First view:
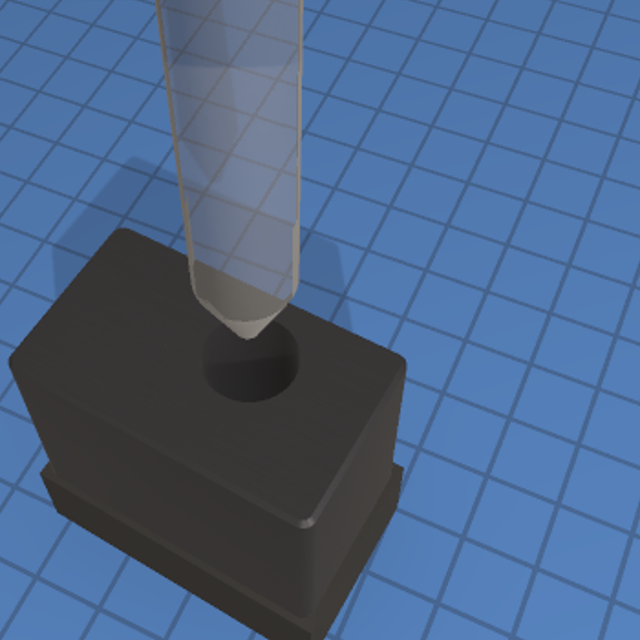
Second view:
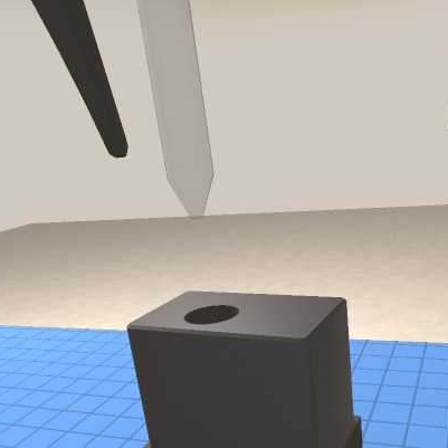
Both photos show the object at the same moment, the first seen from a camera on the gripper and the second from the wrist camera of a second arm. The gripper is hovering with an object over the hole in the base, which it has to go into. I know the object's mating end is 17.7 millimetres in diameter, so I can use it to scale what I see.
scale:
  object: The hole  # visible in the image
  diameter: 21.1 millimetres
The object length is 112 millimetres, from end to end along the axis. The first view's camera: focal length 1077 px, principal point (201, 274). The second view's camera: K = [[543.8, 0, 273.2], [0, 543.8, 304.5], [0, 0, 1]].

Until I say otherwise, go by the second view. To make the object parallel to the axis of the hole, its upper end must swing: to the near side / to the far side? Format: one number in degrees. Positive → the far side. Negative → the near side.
-1

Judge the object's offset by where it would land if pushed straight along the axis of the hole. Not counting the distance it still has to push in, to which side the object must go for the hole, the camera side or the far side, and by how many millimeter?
To the camera side, 14.9 mm.

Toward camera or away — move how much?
14.9 mm toward the camera.
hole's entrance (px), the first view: (250, 357)
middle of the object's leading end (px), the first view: (247, 328)
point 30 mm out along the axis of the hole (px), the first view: (243, 274)
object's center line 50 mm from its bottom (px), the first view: (236, 133)
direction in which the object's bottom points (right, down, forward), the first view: [0.07, 0.58, 0.81]
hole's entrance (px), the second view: (211, 314)
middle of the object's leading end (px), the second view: (197, 218)
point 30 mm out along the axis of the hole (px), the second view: (200, 236)
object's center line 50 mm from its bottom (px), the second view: (175, 79)
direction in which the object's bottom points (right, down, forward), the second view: [0.11, 0.95, 0.31]
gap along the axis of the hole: 34.4 mm
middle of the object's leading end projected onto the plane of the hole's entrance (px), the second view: (209, 302)
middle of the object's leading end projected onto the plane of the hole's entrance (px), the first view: (254, 421)
